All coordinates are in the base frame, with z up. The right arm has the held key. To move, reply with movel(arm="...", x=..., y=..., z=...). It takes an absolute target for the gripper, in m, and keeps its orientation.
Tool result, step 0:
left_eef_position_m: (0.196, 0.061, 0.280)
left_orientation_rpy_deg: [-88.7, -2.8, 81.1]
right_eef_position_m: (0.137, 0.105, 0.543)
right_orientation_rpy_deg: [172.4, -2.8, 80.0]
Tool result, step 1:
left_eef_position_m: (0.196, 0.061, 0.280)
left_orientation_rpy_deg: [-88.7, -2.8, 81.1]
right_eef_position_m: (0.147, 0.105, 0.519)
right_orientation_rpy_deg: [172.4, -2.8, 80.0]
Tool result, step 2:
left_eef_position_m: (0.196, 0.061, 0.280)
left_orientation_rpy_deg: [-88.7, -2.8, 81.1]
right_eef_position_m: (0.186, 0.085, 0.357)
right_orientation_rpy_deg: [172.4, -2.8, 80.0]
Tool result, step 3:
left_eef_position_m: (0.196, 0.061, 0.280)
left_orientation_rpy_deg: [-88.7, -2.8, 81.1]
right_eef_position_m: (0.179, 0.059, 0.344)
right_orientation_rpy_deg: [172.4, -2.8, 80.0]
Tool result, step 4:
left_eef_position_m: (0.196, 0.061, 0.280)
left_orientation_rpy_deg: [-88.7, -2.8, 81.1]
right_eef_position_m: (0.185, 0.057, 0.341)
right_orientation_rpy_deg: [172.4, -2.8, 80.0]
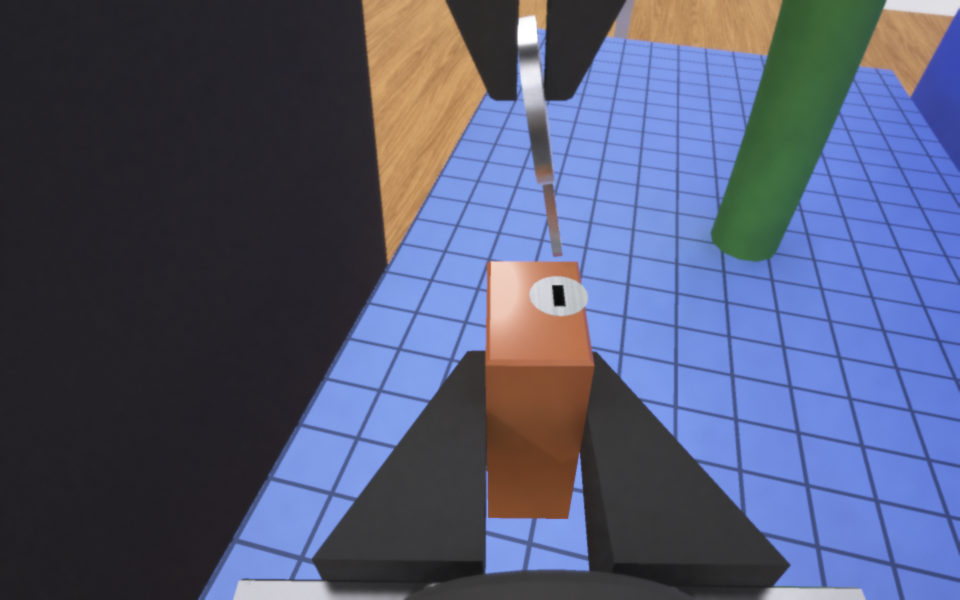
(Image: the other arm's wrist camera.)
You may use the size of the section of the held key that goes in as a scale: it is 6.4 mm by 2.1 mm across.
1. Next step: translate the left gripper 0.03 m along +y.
movel(arm="left", x=0.196, y=0.091, z=0.280)

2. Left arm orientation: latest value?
[-88.7, -2.8, 81.1]
